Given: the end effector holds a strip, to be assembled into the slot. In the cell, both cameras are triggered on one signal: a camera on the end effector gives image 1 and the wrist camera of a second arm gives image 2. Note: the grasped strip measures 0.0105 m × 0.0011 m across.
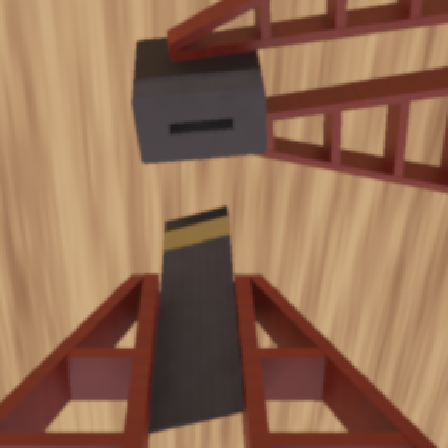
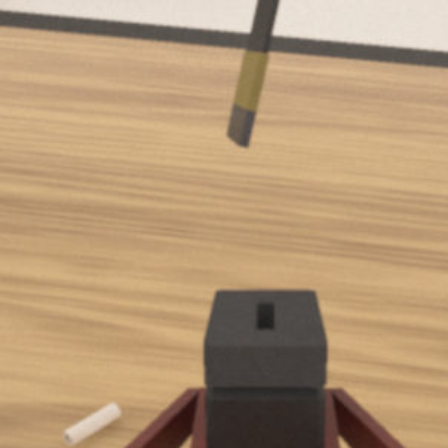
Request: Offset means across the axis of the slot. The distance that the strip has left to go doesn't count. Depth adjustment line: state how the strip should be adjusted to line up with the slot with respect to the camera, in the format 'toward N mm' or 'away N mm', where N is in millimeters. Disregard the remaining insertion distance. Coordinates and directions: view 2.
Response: toward 1.7 mm
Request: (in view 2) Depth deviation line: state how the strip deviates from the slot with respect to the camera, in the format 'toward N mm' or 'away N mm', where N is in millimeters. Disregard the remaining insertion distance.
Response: away 1.7 mm
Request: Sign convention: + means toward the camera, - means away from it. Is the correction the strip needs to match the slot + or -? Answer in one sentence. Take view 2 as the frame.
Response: The correction is +.
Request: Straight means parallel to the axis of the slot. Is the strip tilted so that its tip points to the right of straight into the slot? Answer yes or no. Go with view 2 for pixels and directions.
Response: no
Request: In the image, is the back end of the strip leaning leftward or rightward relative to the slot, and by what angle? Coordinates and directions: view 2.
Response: Rightward, 14°
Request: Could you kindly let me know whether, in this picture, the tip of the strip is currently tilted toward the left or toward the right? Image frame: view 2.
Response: The tip is tilted toward the left.
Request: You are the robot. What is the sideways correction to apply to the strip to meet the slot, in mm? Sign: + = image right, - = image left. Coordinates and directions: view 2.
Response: +3.5 mm
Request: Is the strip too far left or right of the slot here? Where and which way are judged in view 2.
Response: left
